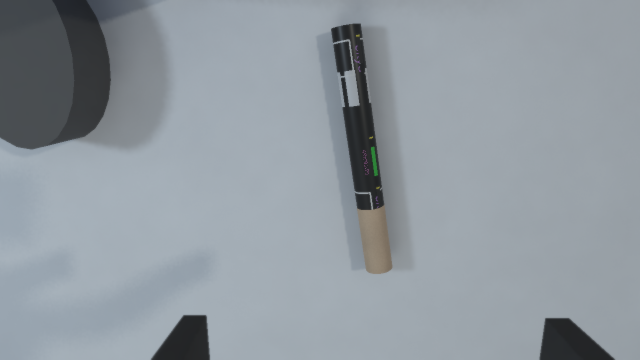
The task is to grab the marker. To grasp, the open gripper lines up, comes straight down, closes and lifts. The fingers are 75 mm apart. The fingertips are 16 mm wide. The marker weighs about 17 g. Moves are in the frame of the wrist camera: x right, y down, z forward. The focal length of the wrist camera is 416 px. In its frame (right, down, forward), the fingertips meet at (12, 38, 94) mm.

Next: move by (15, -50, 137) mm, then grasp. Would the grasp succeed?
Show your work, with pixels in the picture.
Open fingertips: (300, 157) and (436, 157)
Their height above the table: 13 mm
Way in: clear.
The fingers overlap it by 3 mm from their tips.
They meet a corner or a slope.
That's too steep for friction to hold.
Answer: No

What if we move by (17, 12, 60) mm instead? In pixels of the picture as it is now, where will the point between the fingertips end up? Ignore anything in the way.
(398, 314)

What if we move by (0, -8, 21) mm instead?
(363, 289)

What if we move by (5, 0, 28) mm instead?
(379, 309)

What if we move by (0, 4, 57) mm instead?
(353, 294)

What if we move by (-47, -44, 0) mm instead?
(164, 155)

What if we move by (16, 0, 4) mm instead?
(438, 341)
